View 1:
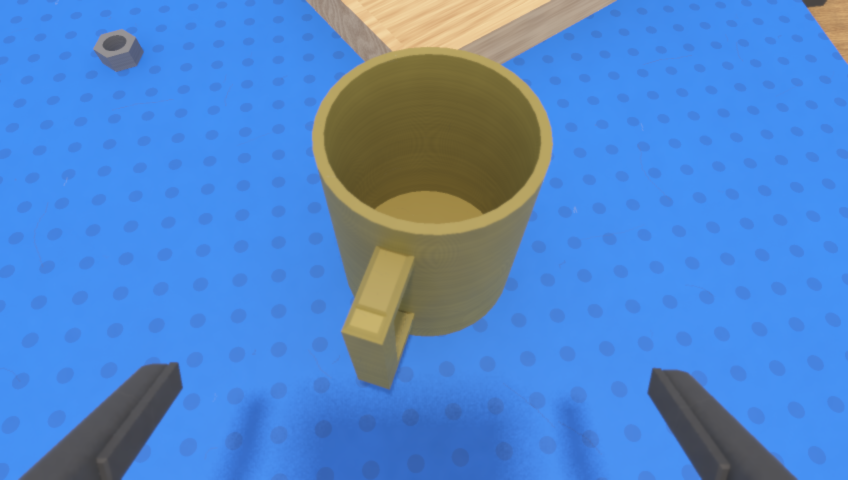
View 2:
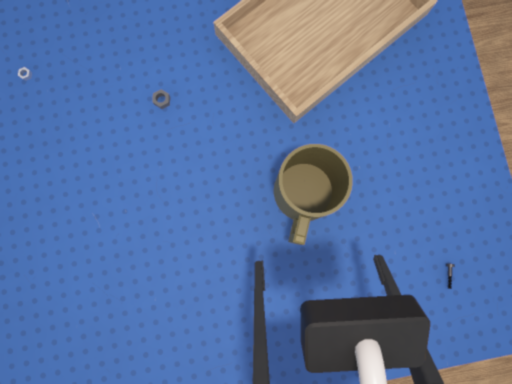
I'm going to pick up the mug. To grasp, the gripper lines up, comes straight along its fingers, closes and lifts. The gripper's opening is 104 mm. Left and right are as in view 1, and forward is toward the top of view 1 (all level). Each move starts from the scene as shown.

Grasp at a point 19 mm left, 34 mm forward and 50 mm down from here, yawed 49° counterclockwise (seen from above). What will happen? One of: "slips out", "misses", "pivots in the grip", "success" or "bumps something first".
bumps something first

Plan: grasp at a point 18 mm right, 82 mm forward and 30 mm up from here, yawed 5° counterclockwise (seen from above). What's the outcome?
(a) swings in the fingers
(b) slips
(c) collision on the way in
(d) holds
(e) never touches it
e

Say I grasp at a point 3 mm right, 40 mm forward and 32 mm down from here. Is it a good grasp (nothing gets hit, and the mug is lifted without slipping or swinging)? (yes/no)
yes

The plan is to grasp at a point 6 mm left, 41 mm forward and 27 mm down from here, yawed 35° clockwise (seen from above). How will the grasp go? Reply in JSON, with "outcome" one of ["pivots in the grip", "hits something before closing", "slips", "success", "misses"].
{"outcome": "success"}

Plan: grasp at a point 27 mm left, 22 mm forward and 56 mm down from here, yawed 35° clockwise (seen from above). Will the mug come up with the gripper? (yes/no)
no

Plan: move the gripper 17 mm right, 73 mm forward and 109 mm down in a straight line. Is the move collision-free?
No.

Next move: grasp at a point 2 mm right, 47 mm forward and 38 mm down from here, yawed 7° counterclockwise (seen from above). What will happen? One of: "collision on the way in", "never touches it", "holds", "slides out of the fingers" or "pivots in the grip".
holds

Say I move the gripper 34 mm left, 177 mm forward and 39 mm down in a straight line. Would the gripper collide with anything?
Yes

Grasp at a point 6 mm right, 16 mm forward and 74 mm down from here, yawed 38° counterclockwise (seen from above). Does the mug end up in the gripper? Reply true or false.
false

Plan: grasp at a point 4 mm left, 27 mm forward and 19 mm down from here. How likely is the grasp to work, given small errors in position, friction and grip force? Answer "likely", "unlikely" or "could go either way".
could go either way
